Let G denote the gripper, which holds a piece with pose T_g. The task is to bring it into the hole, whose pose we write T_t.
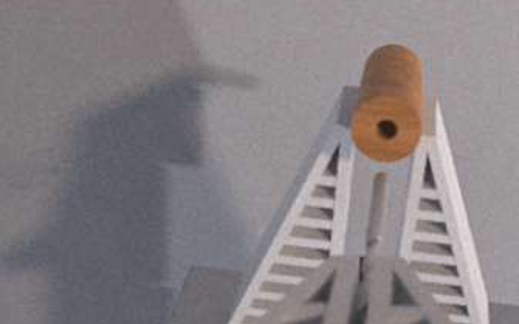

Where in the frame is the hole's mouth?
(386, 130)
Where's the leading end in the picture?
(381, 178)
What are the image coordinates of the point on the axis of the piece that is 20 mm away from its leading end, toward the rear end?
(375, 230)
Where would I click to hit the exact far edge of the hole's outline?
(384, 139)
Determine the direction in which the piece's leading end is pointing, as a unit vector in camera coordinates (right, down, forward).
[0.04, -0.36, 0.93]
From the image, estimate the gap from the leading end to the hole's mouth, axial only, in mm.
9.5 mm
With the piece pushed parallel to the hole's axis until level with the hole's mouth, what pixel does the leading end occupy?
(384, 157)
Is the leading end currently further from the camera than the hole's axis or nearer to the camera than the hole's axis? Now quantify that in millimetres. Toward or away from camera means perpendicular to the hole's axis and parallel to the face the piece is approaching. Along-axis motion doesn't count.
further, 6.3 mm
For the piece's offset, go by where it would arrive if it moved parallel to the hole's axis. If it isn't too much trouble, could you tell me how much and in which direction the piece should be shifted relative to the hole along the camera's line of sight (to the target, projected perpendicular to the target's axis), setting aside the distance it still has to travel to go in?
6.3 mm toward the camera
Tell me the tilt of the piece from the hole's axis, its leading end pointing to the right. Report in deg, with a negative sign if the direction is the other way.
0
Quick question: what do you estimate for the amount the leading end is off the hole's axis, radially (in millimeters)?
6.3 mm
